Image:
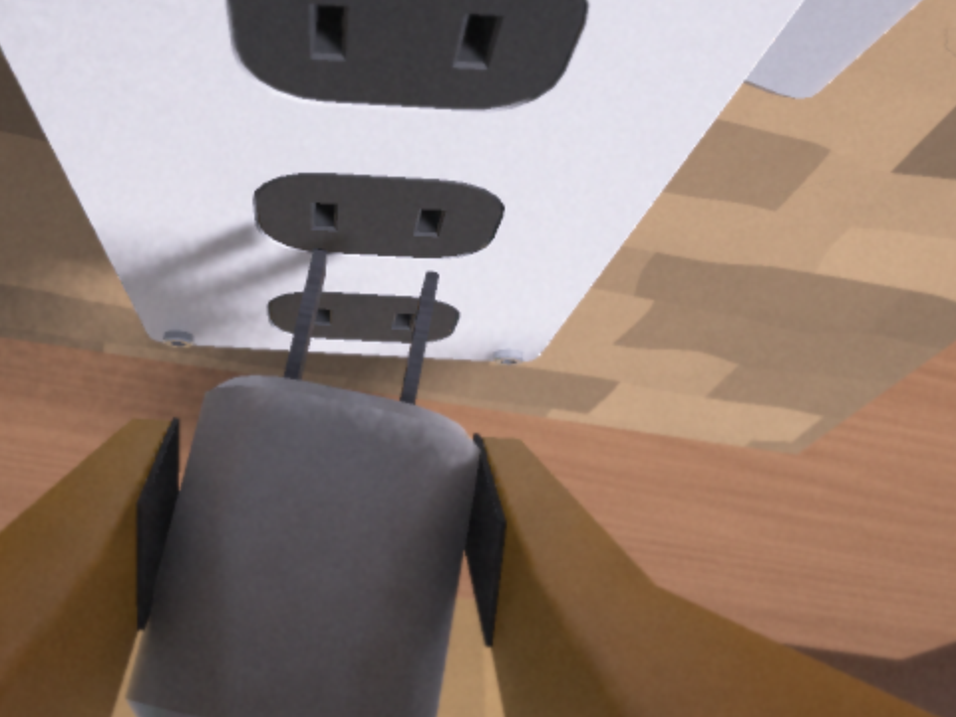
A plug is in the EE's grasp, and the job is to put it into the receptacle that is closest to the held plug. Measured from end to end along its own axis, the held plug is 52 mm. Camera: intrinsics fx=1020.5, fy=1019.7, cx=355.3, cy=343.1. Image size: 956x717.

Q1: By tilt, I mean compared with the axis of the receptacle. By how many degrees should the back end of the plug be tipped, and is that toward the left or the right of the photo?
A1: 9°, toward the right.
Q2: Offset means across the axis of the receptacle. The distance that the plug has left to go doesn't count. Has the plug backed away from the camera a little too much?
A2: No
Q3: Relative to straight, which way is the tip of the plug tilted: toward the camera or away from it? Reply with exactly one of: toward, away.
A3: away
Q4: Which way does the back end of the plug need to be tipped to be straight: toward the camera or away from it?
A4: The back end needs to be tipped away from the camera.
